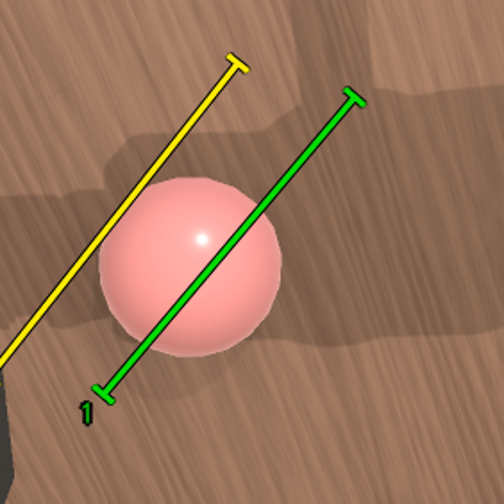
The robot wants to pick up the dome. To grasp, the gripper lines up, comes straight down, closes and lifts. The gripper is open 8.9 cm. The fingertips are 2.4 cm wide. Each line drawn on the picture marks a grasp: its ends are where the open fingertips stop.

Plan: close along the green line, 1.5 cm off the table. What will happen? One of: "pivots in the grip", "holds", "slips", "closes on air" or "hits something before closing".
slips
